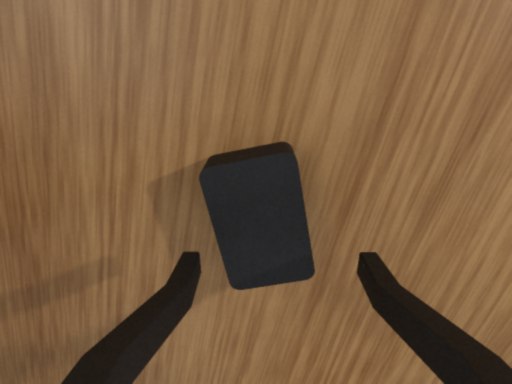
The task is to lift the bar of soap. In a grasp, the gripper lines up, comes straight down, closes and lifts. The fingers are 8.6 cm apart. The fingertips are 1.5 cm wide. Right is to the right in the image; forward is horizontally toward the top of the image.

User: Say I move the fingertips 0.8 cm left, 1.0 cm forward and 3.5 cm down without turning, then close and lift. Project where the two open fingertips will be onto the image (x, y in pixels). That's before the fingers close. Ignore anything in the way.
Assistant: (196, 216) and (330, 216)

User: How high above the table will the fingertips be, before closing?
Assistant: 0.6 cm

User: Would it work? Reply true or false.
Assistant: true
